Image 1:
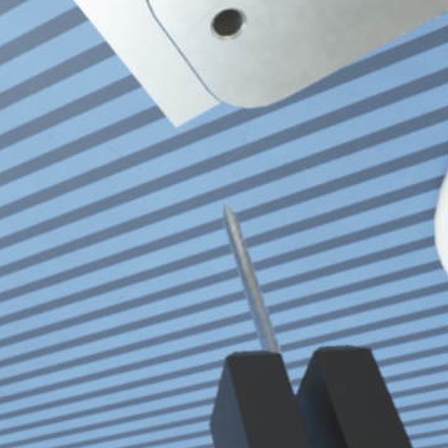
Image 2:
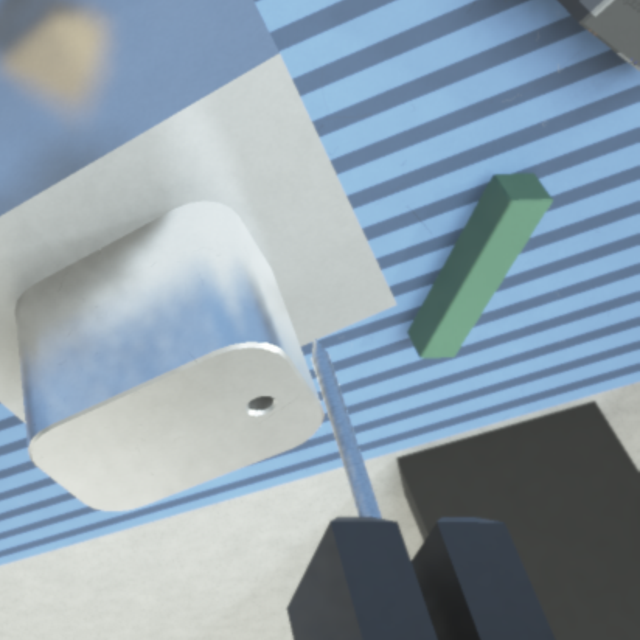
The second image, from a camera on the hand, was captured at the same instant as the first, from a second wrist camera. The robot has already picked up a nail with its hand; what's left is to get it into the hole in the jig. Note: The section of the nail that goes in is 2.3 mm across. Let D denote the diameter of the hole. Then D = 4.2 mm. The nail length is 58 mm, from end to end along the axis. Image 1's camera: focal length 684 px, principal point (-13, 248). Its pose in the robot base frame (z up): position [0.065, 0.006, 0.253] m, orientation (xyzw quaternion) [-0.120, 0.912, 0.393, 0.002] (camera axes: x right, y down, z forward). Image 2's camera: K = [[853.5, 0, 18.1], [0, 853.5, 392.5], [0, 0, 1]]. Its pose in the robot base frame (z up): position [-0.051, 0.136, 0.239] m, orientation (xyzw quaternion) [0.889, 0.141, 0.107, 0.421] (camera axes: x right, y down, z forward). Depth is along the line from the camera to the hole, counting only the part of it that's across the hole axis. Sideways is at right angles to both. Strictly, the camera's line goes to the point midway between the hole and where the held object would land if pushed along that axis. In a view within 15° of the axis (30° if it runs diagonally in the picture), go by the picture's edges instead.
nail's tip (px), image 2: (314, 339)
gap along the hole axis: 9.6 mm
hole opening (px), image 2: (261, 405)
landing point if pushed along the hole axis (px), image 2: (295, 288)
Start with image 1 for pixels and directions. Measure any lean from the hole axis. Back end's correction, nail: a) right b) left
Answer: b
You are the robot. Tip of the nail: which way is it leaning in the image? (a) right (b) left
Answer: b
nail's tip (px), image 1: (225, 204)
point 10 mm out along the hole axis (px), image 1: (239, 60)
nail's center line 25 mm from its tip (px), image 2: (363, 496)
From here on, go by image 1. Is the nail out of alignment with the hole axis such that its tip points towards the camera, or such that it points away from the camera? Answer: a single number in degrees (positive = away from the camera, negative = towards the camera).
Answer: -4
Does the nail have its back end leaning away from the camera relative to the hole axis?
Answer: yes
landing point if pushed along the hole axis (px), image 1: (217, 167)
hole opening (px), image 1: (228, 24)
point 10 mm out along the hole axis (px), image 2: (277, 456)
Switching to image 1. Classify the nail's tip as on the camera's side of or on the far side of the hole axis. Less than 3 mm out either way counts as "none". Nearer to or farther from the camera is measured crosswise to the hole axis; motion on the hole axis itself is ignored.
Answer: far side
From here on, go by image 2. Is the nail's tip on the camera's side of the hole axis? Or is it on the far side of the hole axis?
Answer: camera's side
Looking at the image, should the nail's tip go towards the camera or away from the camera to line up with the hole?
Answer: away
